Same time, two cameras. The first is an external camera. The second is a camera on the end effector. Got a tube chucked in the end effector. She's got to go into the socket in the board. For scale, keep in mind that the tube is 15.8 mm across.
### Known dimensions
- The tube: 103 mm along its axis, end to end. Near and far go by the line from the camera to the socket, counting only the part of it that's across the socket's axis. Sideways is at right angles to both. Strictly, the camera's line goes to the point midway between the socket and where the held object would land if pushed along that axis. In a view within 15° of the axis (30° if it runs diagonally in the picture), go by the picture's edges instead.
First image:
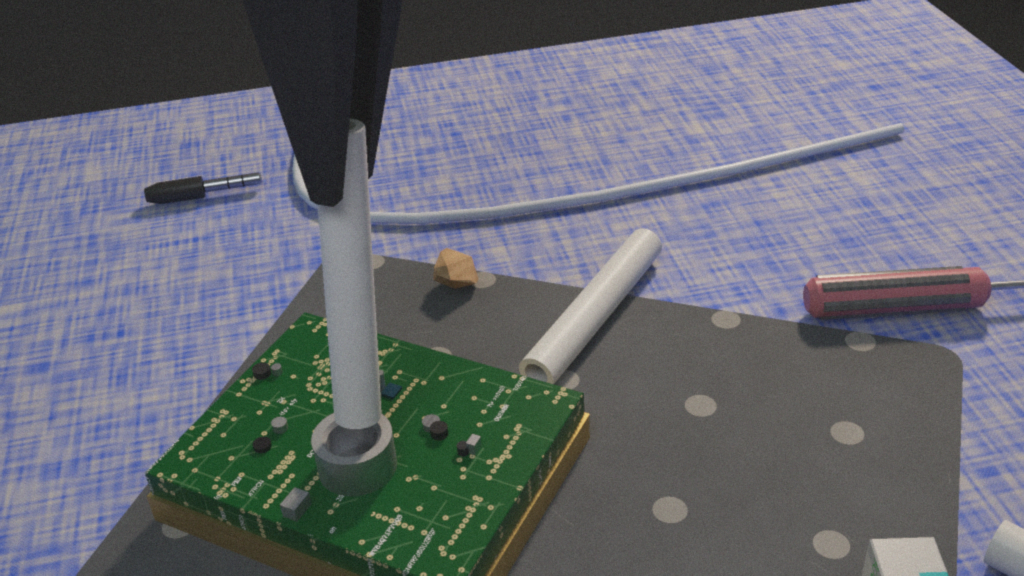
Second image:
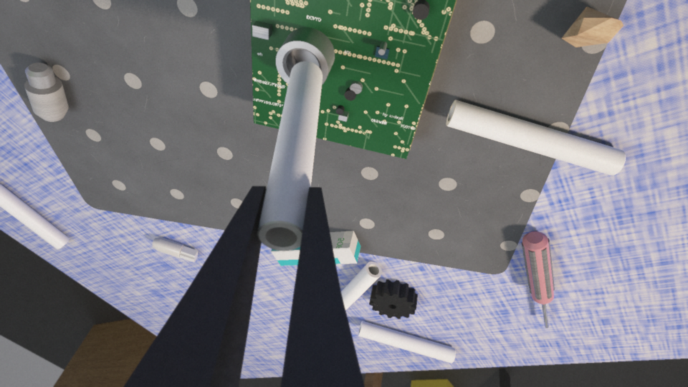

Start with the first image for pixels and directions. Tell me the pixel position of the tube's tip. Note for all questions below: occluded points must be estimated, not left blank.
(358, 415)

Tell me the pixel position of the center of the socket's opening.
(351, 435)

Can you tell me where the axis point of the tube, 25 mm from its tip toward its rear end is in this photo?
(353, 352)

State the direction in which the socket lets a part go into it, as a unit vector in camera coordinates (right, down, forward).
[0.05, 0.80, 0.60]

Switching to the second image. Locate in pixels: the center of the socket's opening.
(301, 66)

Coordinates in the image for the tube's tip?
(306, 75)

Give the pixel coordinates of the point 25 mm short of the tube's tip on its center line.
(302, 104)

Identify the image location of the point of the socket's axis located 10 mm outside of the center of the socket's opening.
(296, 76)

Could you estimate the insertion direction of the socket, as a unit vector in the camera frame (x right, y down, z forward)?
[0.20, -0.69, 0.69]

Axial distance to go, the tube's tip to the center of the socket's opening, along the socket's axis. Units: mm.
5.8 mm

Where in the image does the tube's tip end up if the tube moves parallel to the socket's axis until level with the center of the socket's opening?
(309, 69)

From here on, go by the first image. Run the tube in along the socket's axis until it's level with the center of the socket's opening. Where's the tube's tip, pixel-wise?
(360, 428)

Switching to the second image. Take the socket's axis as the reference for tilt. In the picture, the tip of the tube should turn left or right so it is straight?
right

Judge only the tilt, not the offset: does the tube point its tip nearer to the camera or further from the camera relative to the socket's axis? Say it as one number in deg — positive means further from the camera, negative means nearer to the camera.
5

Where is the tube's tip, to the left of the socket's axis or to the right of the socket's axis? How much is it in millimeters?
4.2 mm right

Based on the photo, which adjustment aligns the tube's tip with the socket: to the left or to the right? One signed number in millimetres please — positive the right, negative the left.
-4.2

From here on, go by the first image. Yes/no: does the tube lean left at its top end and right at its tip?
no

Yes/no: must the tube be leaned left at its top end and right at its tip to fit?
yes
